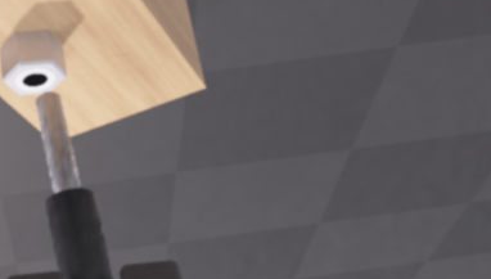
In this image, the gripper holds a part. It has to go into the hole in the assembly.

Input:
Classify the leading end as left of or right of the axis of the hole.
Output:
Right
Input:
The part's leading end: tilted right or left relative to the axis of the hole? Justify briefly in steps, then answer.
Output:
Leading end at [47, 96]
20 mm back along its center line: [72, 212]
If it were straight, that would be at [63, 214]
The difference has a component of 8.8 px right
At about 7.01 px/mm, that's 8.8 / 7.01 = 1.3 mm
Its back end leans asin(1.3 / 20) = 4° that way, so its leading end points left
Answer: Left
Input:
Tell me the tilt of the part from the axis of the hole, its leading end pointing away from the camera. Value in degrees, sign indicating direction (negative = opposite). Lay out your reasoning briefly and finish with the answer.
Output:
If it were straight, the part would be seen about 58° from end-on
It's seen about 58° from end-on
Its back end leans 58 - 58 = 0°
Answer: 0
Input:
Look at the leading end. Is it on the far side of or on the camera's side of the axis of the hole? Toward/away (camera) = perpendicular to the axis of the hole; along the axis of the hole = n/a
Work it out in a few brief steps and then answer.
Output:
Leading end at [47, 96], hole at [35, 79]
Gap along the axis ≈ 7.1 mm
Pushed straight in, it lands at [42, 57]
Its miss has a component of 20.8 px towards the camera
Scale that way ≈ 3.57 px/mm
Offset = 20.8 / 3.57 = 5.8 mm
Answer: Camera's side
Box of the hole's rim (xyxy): [21, 72, 48, 87]
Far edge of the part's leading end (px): [48, 101]
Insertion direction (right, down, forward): [-0.12, -0.88, 0.45]
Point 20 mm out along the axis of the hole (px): [49, 190]
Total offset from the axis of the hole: 6.0 mm
